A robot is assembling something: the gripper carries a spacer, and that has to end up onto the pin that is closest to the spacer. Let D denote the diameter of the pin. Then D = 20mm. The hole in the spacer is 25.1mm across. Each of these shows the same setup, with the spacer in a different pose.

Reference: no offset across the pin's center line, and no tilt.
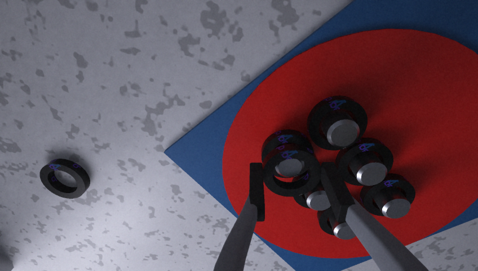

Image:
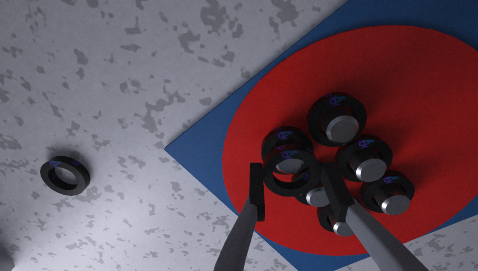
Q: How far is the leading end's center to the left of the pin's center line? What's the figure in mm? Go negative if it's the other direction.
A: 0.4

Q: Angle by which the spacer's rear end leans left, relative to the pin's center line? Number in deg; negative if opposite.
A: 0
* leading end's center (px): [290, 167]
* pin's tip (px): [289, 163]
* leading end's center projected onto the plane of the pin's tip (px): [289, 166]

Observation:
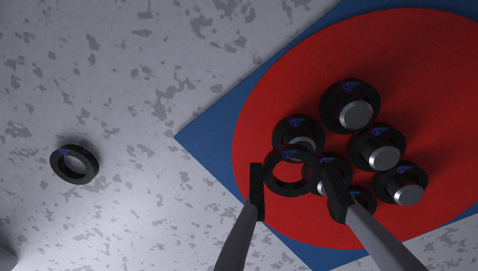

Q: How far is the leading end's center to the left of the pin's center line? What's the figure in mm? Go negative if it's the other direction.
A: 10.0

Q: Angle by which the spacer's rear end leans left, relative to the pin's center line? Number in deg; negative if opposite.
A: 1

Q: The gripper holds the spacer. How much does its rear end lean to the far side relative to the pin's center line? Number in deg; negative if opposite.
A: -1
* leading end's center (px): [290, 167]
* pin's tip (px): [301, 151]
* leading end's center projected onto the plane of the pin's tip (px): [289, 164]

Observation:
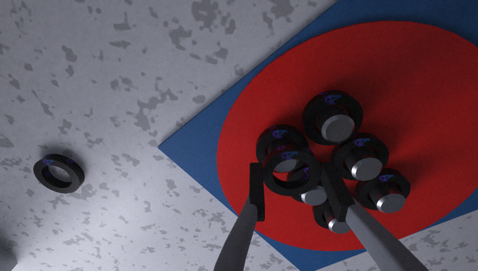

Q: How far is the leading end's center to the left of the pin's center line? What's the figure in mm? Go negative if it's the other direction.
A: -3.2

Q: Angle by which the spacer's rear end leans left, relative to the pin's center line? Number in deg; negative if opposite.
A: 0

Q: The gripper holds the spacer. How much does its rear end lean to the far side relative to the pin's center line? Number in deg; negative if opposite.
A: 0
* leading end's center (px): [290, 167]
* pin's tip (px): [284, 163]
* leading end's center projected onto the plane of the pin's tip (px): [290, 167]

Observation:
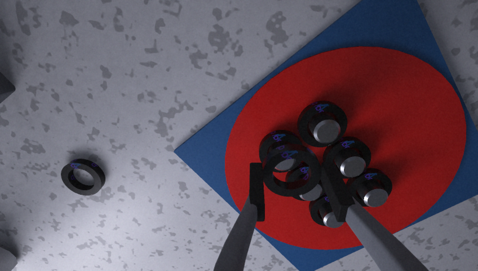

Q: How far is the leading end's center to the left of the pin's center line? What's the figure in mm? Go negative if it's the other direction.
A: -3.4

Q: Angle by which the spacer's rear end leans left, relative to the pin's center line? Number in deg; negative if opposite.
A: 2

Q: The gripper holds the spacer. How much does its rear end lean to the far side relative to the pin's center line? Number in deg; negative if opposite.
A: 3
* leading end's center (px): [290, 167]
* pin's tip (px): [283, 161]
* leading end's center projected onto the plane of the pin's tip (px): [284, 149]

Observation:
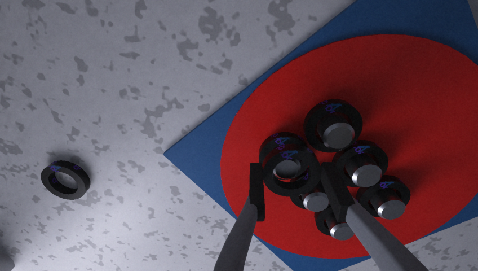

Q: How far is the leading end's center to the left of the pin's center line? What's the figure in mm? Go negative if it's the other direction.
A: -2.5

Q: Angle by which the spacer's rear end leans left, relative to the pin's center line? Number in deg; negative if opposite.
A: 0

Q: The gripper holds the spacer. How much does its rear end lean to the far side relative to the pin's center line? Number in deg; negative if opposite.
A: 0
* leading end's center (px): [290, 167]
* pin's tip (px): [286, 169]
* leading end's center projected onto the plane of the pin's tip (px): [289, 166]

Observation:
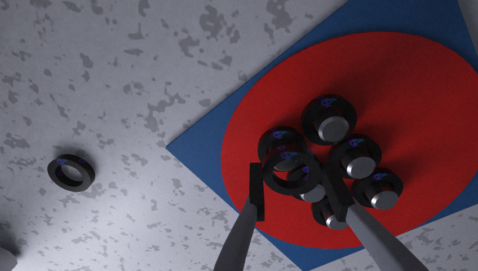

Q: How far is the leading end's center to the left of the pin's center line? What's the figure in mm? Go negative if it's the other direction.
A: -3.6

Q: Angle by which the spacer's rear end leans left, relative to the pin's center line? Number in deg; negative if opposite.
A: 7

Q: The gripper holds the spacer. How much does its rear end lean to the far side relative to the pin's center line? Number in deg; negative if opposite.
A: 2
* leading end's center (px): [290, 167]
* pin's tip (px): [284, 161]
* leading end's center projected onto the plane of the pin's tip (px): [288, 158]

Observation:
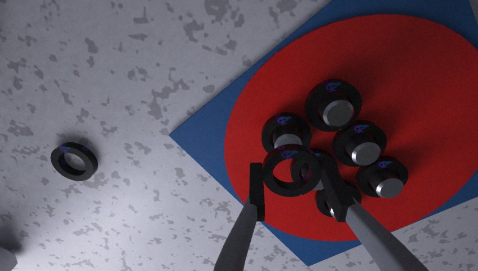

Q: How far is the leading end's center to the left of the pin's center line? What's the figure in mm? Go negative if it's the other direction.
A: 2.1

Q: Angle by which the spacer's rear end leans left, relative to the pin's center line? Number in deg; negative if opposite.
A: 0

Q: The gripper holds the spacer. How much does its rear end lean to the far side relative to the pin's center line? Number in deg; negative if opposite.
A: 0
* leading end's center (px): [290, 167]
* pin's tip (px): [288, 147]
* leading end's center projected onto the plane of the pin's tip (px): [287, 155]
